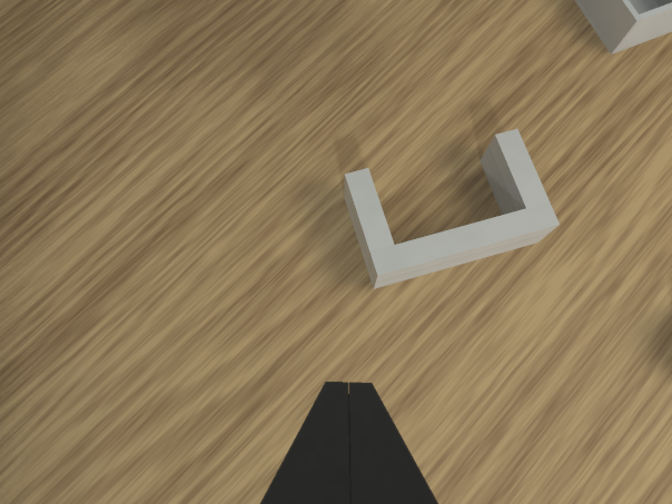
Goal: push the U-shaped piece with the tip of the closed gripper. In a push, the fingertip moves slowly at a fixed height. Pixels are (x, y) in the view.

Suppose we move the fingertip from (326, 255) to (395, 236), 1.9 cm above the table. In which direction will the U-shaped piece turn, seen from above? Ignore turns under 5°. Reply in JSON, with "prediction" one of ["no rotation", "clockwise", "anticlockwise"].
{"prediction": "no rotation"}
